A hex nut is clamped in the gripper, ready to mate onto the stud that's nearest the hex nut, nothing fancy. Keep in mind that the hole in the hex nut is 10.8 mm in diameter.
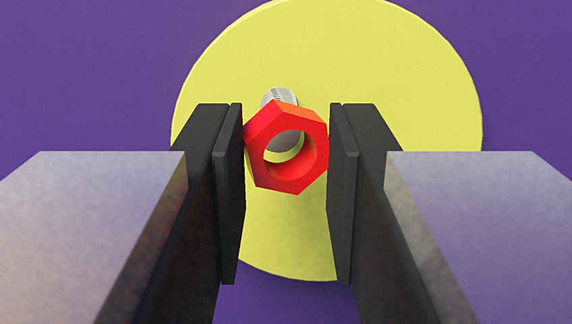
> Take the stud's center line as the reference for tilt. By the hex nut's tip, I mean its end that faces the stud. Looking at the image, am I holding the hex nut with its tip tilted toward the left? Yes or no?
Yes
